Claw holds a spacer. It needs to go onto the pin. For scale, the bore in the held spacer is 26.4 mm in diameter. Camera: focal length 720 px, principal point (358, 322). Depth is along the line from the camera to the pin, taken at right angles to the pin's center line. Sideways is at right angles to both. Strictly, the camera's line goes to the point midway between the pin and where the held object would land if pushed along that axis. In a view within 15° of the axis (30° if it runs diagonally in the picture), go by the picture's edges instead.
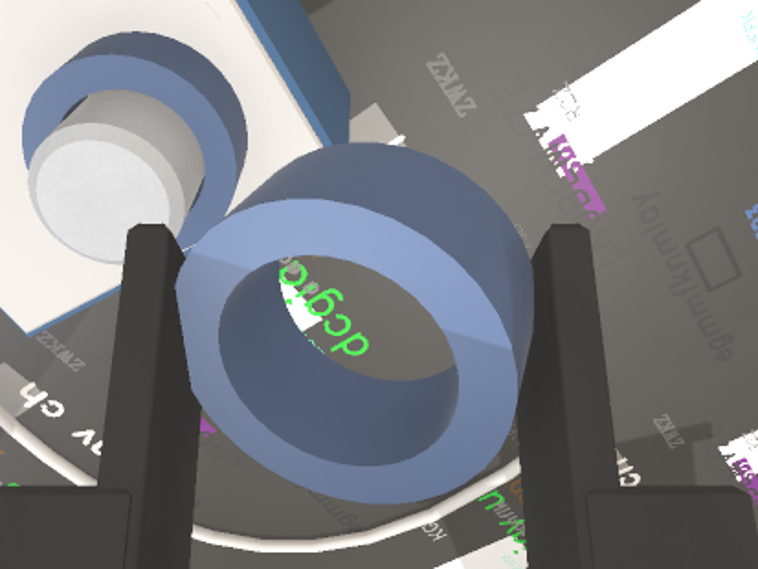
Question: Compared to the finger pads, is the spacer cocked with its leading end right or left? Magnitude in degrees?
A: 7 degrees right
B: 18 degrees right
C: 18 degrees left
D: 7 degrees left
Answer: B
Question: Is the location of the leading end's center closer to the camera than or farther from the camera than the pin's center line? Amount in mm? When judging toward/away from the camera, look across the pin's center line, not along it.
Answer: 18.6 mm closer
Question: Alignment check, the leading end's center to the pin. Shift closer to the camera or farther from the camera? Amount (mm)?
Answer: 18.6 mm farther
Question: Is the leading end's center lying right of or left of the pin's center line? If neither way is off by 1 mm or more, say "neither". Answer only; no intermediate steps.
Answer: Right
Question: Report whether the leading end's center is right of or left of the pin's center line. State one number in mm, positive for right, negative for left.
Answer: 39.2
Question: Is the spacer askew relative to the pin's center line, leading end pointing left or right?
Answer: Right
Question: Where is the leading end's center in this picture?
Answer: (379, 292)
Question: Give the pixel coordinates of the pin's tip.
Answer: (103, 203)
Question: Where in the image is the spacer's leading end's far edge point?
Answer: (330, 394)
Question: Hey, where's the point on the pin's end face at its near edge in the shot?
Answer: (116, 145)
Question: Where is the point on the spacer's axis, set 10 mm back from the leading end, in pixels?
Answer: (353, 336)
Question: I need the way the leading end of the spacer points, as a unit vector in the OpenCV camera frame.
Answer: [0.31, -0.52, 0.80]
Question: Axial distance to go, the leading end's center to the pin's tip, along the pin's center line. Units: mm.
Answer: 31.3 mm
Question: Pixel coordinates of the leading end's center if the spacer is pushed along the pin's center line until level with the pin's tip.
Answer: (374, 187)
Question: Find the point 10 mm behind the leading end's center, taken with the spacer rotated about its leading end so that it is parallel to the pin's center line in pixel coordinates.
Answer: (381, 340)
